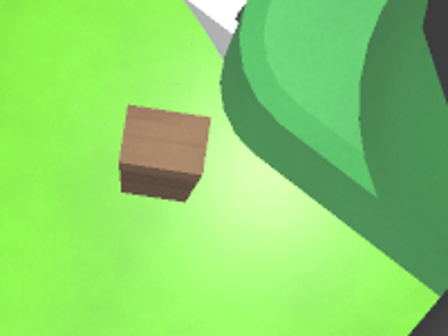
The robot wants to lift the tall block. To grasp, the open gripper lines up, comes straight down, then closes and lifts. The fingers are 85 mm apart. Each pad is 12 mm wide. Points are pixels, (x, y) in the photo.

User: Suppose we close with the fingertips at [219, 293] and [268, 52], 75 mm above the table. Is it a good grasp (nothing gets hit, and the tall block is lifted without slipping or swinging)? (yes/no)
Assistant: no
